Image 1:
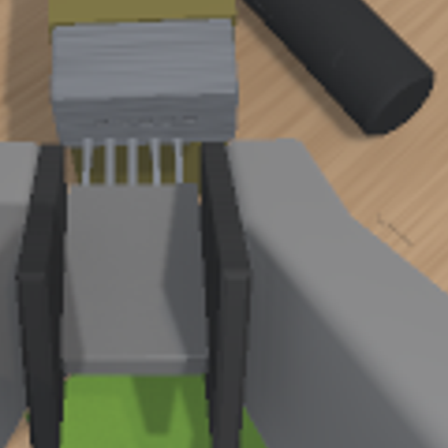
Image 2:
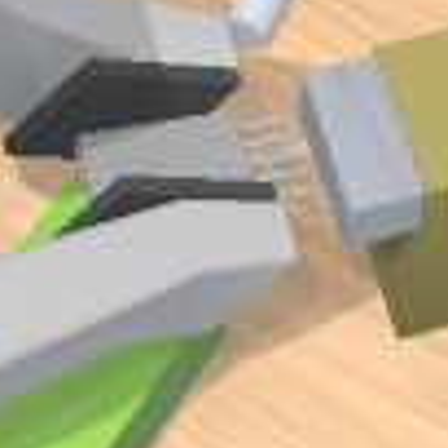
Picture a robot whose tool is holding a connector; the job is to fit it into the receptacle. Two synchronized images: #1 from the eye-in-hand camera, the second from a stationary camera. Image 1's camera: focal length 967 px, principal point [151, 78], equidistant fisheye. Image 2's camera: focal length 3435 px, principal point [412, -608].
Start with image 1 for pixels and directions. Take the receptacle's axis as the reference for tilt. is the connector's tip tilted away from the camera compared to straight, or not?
yes

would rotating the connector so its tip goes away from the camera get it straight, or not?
no

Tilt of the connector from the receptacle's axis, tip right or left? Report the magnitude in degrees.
1° right
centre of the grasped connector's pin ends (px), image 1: [132, 140]
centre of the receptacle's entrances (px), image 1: [146, 121]
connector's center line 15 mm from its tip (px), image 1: [133, 247]
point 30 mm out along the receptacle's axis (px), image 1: [154, 372]
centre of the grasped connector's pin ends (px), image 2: [300, 155]
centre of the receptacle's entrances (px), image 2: [322, 160]
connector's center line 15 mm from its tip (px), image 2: [193, 172]
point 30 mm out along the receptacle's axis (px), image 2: [101, 218]
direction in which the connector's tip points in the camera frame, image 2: [0.91, -0.06, 0.41]
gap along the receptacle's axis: 2.5 mm
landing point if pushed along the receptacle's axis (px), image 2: [318, 150]
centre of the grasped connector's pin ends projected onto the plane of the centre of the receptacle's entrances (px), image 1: [132, 122]
